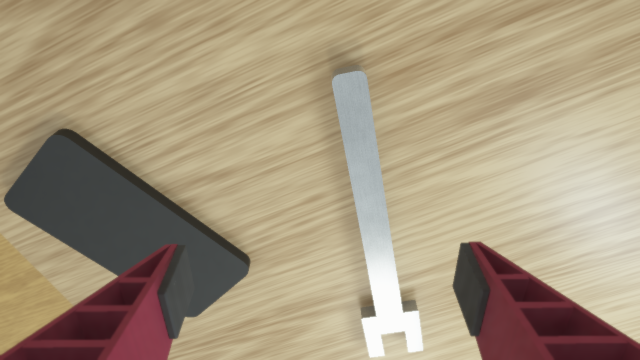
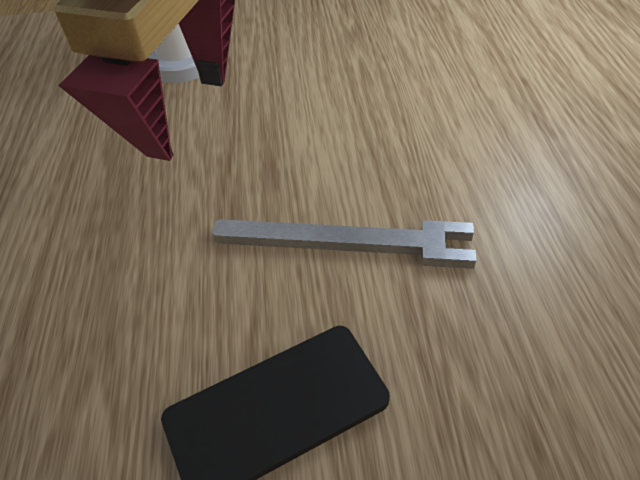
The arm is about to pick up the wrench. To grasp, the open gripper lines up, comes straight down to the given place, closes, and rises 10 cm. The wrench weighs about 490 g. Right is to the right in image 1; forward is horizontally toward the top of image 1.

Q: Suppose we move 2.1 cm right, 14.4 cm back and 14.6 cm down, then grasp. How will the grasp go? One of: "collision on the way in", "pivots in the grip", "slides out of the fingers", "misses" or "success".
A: success

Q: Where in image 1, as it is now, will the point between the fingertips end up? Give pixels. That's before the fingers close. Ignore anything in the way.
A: [349, 282]

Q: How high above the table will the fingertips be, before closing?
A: 0.6 cm

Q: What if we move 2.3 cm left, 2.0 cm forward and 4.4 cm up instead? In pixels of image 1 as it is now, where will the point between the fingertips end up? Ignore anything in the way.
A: [203, 342]

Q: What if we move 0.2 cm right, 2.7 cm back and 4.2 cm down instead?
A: [327, 246]

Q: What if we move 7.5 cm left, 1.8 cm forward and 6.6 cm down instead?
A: [138, 123]

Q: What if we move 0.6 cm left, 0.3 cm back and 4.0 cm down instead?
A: [306, 201]

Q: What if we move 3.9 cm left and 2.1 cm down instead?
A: [208, 223]

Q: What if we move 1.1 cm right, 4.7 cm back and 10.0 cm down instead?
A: [341, 210]

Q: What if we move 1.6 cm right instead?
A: [375, 265]

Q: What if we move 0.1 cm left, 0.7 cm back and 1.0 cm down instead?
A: [320, 261]
